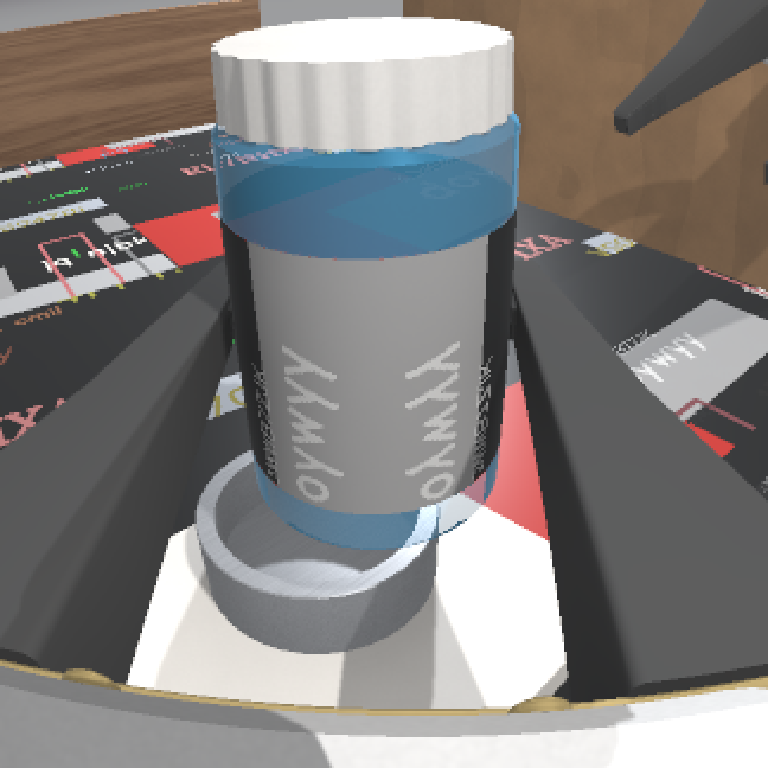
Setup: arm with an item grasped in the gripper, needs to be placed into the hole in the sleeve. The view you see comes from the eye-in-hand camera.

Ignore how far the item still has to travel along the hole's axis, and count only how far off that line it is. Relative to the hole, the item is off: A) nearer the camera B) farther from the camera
A
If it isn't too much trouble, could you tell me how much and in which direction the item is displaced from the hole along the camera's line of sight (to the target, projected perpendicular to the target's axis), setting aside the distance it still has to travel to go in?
19.8 mm toward the camera
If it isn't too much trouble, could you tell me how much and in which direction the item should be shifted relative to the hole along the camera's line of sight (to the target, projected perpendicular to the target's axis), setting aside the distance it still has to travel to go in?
19.8 mm away from the camera
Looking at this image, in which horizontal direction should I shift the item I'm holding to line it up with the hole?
To the left.
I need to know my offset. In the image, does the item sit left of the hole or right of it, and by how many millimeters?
Right of it, 14.5 mm
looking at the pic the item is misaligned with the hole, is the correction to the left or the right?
to the left
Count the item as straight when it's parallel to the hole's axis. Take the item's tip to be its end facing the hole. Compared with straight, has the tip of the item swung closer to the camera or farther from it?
farther
